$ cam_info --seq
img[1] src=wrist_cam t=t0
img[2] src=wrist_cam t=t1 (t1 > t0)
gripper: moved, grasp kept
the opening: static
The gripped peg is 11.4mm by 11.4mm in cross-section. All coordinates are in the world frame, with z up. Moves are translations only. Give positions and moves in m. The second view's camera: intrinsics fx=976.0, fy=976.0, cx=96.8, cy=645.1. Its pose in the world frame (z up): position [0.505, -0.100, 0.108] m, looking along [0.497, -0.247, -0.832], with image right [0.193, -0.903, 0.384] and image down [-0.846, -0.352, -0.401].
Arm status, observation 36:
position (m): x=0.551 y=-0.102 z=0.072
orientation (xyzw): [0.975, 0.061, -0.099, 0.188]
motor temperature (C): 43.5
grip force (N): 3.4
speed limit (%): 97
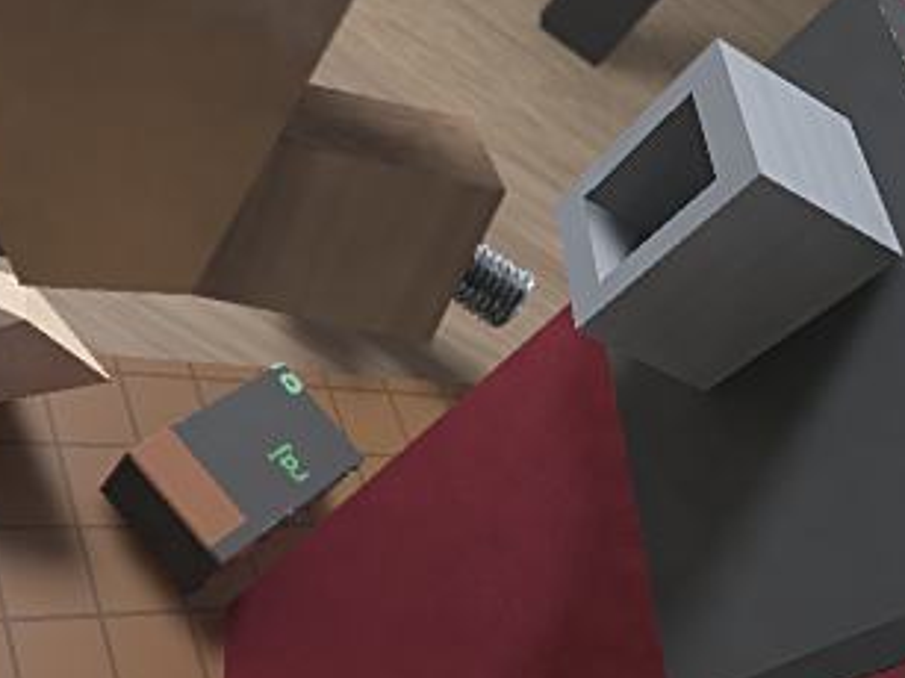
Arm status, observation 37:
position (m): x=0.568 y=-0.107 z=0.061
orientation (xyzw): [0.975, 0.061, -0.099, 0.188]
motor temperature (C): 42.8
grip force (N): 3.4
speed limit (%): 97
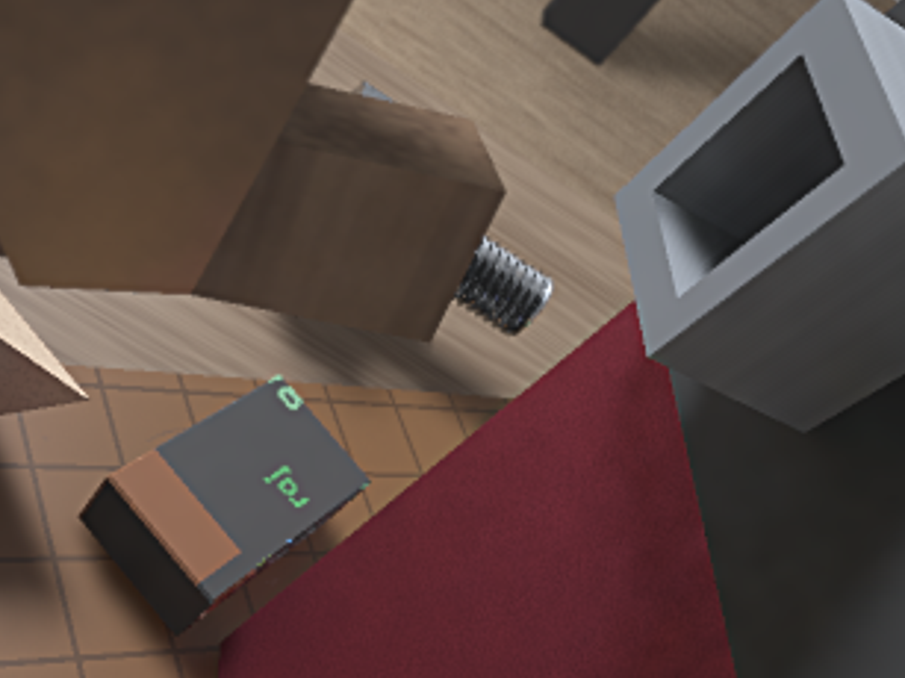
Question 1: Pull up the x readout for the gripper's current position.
0.568 m
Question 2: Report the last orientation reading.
[0.975, 0.061, -0.099, 0.188]
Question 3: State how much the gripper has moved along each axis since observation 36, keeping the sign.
x=0.017 y=-0.005 z=-0.011
